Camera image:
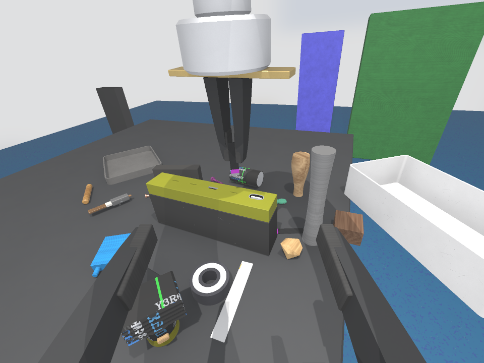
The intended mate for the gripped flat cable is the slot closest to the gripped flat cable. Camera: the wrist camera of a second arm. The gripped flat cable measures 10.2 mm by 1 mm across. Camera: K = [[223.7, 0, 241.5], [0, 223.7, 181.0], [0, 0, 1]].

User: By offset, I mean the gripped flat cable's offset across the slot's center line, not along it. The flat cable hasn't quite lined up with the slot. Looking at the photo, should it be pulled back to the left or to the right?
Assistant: It should be pulled back to the left.
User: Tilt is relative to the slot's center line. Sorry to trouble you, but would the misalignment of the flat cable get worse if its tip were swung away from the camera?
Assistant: Yes
